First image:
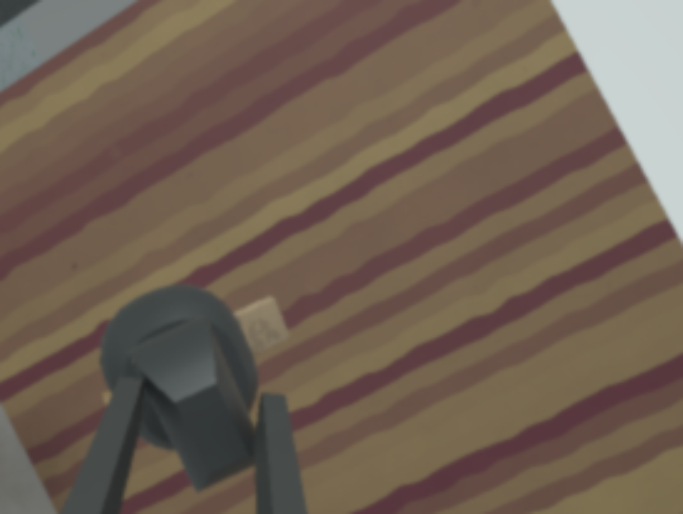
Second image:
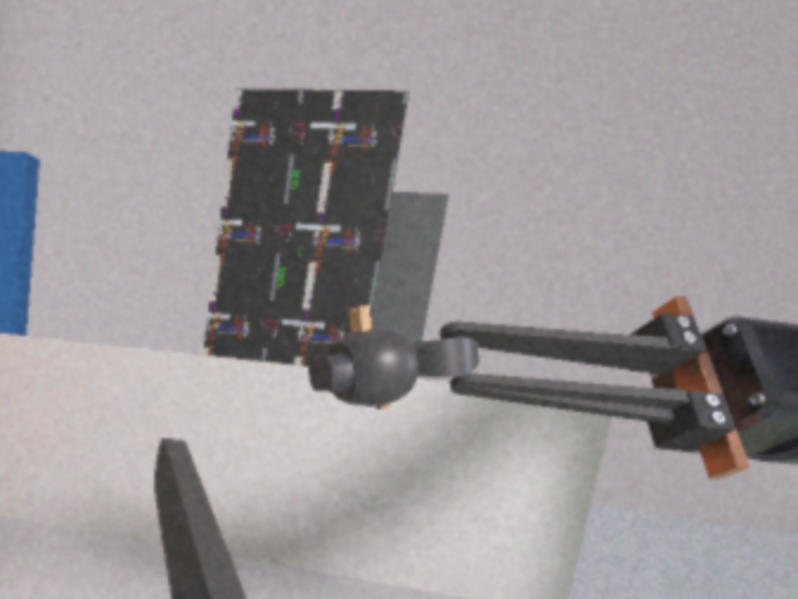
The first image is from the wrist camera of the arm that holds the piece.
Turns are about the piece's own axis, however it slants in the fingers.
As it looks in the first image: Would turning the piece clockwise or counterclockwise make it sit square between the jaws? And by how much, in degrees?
30 deg clockwise

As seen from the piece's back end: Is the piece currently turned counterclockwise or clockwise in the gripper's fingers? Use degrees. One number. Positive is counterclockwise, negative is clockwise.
30

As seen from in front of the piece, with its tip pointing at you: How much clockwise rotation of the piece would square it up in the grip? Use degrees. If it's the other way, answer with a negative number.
-30
